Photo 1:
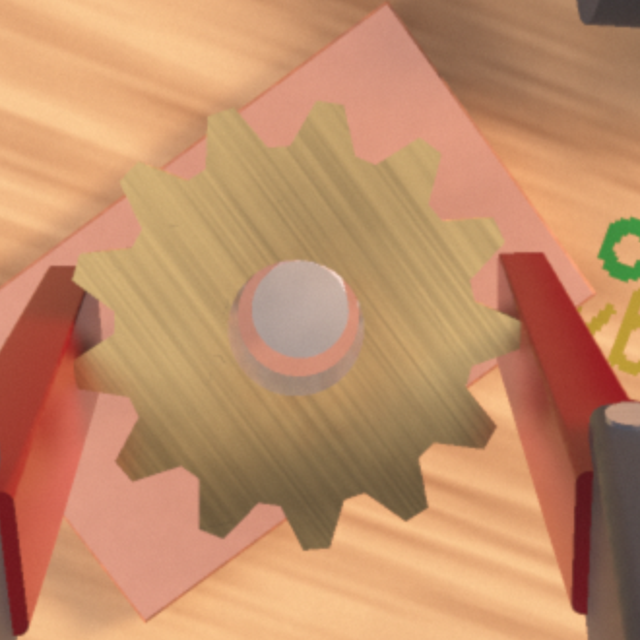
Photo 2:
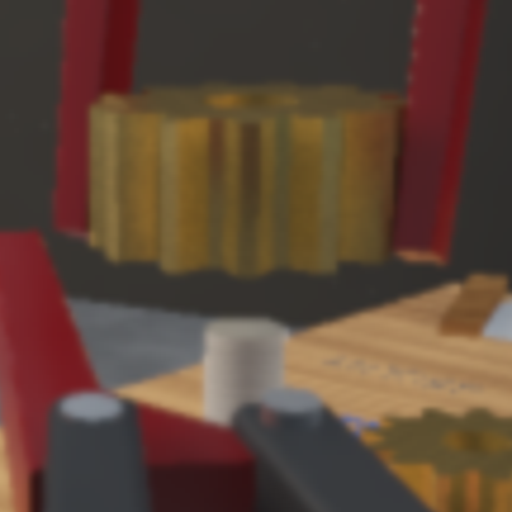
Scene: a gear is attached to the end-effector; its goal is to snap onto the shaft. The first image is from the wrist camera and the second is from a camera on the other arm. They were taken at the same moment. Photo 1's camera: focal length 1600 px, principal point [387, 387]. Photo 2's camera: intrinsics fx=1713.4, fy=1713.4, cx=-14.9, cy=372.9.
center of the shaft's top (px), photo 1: [300, 309]
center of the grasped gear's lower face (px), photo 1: [298, 316]
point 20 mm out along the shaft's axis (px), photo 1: [297, 320]
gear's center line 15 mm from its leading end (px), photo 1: [296, 325]
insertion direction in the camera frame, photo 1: [-0.04, -0.10, 0.99]
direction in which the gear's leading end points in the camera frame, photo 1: [-0.04, -0.11, 0.99]
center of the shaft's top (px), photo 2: [245, 328]
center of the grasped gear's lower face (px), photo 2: [247, 241]
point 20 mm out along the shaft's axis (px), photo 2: [248, 191]
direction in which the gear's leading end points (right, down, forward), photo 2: [0.03, 0.96, 0.27]
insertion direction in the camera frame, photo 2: [0.02, 0.96, 0.28]
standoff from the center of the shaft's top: 12.8 mm
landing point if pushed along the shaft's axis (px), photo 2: [245, 328]
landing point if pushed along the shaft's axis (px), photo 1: [300, 309]
